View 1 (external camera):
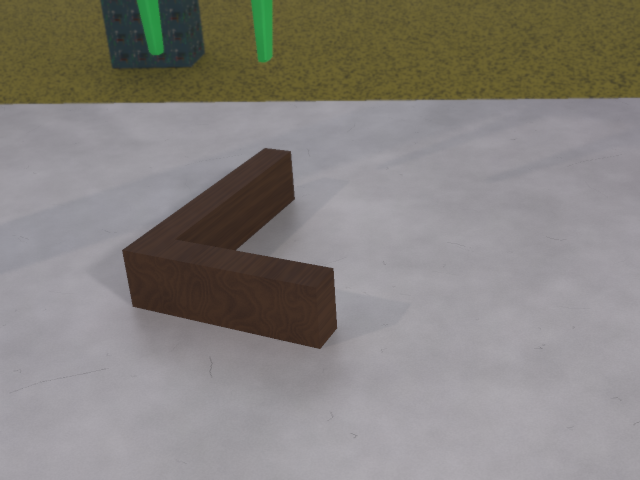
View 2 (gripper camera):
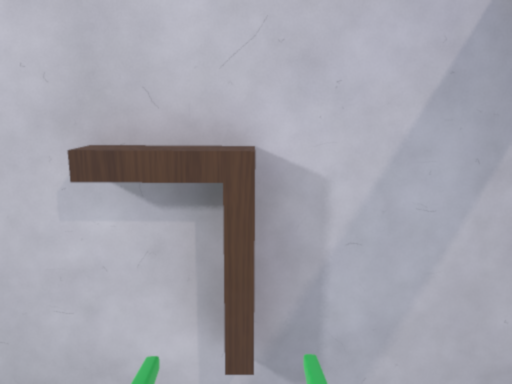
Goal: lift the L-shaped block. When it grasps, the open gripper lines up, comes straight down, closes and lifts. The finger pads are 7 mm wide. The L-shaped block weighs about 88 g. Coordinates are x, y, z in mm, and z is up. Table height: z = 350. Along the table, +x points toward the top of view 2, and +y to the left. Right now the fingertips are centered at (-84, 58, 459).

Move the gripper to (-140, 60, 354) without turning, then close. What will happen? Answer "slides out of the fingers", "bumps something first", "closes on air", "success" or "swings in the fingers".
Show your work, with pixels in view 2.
Open fingertips: (194, 338) and (280, 337)
Their height above the table: 4 mm
Way in: clear.
The fingers overlap it by 29 mm from their tips.
Width at the pads: 18 mm
Once gripped, the pads press on it head-on.
Weight: about 88 g
Center of mass: (208, 224), 91 mm horizontally from the middle of where it's gripped
The pads can hold that.
Answer: success
